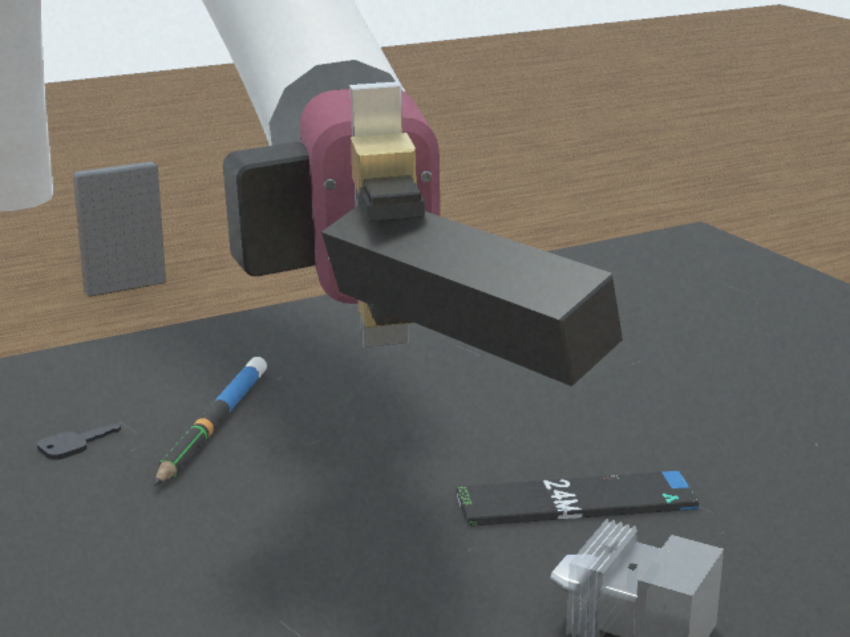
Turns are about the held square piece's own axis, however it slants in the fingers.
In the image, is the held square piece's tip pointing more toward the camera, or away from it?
toward
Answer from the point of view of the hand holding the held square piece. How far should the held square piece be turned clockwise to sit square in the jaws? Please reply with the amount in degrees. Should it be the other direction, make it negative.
-15
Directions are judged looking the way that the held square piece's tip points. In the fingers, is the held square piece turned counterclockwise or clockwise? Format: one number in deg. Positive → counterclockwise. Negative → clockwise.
-15
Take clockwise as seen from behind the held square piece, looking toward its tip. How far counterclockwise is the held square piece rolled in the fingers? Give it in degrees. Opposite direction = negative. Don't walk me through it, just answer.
-15
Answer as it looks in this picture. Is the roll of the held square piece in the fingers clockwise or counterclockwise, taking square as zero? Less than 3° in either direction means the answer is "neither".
counterclockwise
